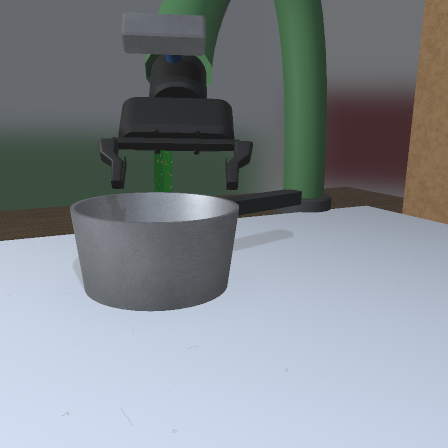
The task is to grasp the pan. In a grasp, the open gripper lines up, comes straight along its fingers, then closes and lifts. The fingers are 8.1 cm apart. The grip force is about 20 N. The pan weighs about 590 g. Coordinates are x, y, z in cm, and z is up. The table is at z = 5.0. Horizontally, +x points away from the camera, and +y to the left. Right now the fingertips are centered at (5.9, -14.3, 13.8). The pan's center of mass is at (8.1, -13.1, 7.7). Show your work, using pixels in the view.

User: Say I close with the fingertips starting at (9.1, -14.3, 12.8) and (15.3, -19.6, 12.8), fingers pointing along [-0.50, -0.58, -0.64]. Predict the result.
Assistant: Open fingertips: (179, 191) and (238, 182)
Their height above the table: 7.8 cm
Way in: clear.
Between the pads: nothing. They close 0.9 cm short of it.
Answer: The fingers miss it, and close on air.
